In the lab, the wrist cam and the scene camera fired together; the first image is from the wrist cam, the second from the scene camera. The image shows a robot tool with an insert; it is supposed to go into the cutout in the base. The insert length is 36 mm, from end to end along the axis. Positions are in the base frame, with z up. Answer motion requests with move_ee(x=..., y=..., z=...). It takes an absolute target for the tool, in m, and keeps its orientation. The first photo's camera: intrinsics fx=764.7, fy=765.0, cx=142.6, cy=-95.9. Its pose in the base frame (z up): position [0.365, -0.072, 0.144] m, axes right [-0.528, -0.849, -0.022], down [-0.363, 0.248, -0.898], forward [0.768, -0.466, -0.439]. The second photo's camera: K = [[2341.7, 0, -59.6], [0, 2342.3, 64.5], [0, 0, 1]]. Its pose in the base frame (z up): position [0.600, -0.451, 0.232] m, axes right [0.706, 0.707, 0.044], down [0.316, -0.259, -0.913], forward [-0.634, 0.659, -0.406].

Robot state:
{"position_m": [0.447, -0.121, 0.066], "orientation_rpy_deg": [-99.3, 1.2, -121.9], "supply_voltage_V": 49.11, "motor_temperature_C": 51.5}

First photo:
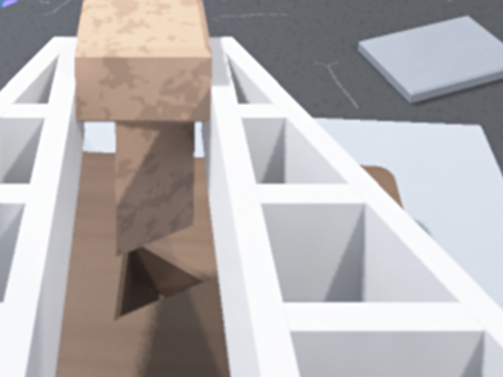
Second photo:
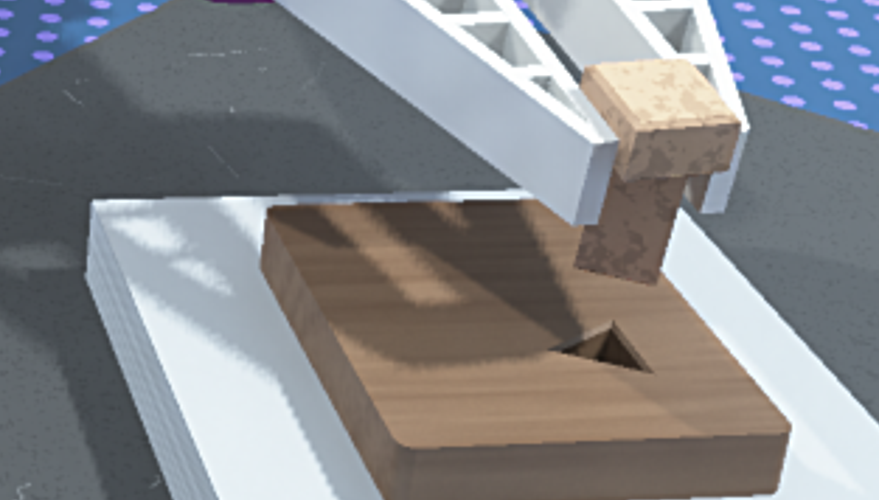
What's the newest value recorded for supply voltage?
49.11 V

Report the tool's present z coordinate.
0.066 m

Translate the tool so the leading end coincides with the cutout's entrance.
move_ee(x=0.449, y=-0.123, z=0.052)
